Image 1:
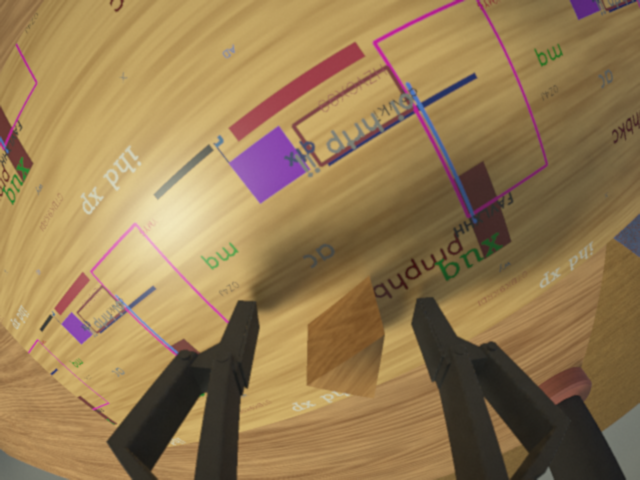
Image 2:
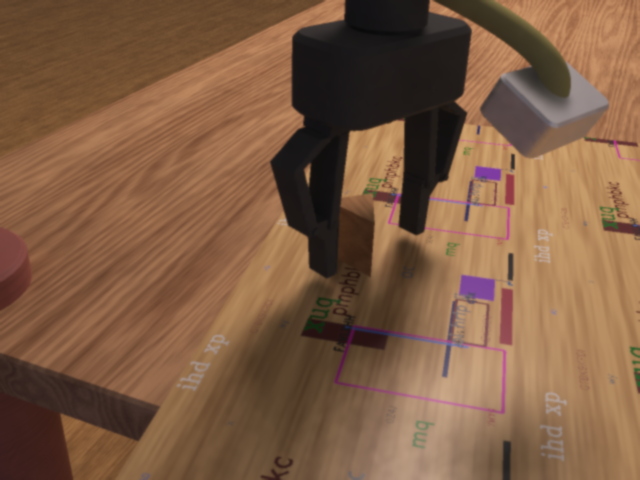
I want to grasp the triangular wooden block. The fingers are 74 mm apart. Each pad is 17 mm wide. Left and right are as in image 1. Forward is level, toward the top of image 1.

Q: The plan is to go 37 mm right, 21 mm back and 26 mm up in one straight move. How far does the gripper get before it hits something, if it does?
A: About 32 mm
